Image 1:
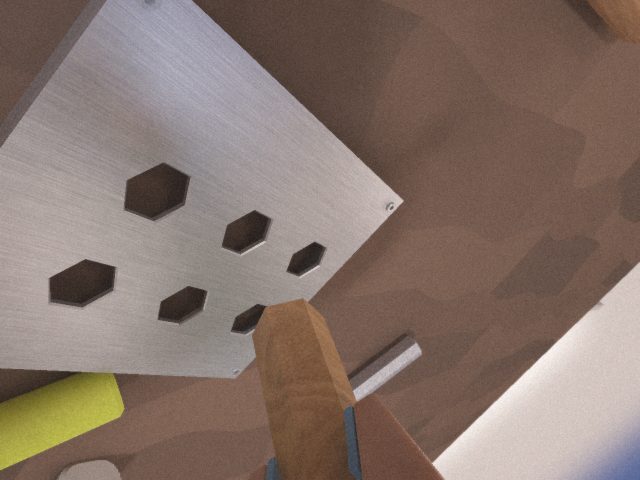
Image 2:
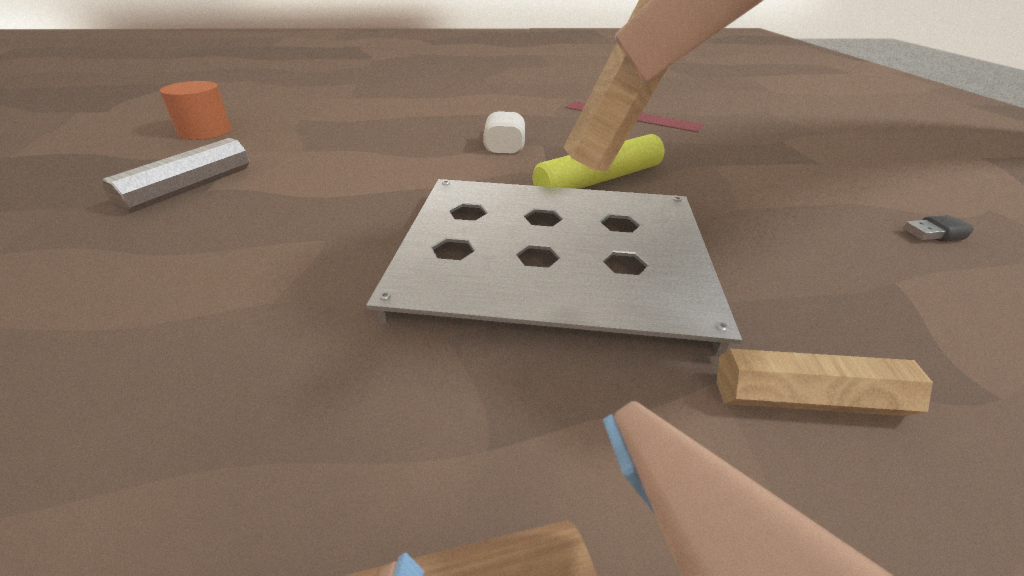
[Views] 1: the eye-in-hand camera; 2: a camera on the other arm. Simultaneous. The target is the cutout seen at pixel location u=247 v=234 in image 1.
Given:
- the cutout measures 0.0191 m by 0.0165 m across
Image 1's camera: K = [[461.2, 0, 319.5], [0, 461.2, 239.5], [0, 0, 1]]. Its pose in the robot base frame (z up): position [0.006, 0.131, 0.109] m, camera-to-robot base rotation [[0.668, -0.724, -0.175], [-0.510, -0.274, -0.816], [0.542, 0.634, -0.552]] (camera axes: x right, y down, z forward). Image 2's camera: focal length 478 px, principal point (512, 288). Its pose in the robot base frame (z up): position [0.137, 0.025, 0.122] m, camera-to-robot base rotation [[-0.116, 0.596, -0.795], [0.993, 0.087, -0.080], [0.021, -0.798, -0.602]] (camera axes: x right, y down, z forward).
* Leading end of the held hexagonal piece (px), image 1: (288, 326)
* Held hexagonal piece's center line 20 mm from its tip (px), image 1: (306, 389)
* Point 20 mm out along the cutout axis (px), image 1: (277, 274)
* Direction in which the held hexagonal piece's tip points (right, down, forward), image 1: [-0.26, -0.53, 0.81]
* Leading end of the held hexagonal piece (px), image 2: (585, 159)
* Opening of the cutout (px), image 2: (538, 255)
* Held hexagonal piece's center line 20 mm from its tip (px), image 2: (613, 108)
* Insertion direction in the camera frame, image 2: [-0.02, 0.80, 0.60]
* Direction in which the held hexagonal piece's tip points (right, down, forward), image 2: [-0.41, 0.75, 0.53]
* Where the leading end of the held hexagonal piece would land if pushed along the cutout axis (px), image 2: (573, 258)
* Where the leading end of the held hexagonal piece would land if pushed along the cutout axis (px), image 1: (215, 219)

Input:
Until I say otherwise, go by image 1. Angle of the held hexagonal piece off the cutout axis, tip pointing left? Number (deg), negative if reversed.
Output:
-12

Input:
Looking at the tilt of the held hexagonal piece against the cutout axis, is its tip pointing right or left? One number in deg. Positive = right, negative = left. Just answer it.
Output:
12

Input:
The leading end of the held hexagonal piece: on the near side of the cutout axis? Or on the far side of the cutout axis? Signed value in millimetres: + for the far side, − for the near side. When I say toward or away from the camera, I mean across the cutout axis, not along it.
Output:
-14.2

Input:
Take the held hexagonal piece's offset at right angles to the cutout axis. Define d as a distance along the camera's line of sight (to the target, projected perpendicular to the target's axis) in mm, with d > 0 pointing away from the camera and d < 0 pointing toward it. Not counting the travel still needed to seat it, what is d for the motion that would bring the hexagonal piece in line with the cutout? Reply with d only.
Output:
14.2

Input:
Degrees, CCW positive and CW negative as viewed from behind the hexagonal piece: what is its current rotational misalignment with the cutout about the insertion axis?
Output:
-9°

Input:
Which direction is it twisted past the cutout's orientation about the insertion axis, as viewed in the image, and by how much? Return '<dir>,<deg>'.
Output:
clockwise,9

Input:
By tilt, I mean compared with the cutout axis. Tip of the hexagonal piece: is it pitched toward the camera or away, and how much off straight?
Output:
Away, 19°
